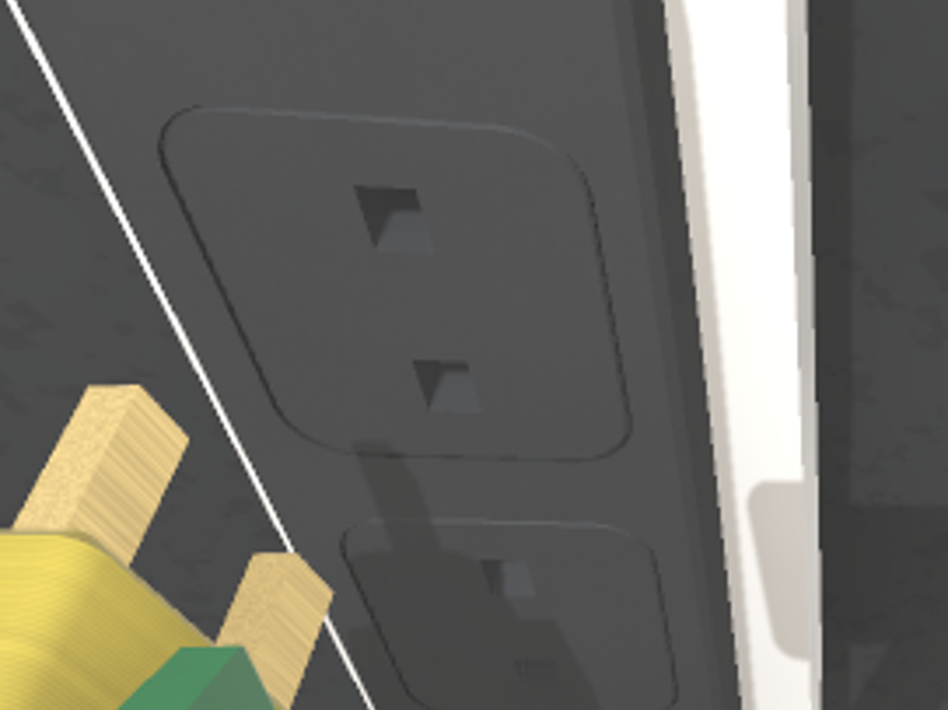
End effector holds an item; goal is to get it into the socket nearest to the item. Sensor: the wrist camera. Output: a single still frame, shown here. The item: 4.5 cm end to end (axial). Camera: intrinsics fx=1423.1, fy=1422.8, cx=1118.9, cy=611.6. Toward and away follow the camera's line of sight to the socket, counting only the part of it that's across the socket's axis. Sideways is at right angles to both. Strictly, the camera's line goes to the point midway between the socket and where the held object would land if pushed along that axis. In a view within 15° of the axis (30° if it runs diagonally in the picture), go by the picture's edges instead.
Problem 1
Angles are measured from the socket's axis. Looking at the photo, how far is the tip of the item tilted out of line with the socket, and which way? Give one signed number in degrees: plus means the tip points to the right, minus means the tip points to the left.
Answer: 4°

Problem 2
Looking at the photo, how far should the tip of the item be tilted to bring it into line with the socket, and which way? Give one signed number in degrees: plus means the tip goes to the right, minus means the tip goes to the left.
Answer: -4°

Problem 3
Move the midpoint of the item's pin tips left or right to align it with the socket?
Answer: Right

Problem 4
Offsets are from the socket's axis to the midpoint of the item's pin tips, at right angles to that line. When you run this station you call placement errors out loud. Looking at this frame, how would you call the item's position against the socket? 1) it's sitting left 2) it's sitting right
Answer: 1

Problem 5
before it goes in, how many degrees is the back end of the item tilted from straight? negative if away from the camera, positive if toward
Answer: -5°

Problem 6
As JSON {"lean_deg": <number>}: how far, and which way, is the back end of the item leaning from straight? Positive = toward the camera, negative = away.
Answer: {"lean_deg": -5}

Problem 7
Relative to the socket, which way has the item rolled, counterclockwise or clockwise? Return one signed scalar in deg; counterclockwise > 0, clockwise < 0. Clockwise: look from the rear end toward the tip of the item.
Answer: +12

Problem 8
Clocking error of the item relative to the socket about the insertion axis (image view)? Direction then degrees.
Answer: CCW 12 deg
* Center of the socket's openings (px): (422, 309)
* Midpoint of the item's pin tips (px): (225, 495)
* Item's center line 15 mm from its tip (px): (157, 647)
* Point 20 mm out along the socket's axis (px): (382, 460)
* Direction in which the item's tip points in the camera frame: [0.01, -0.84, 0.54]
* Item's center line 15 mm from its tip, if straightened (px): (174, 642)
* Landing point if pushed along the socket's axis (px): (304, 266)
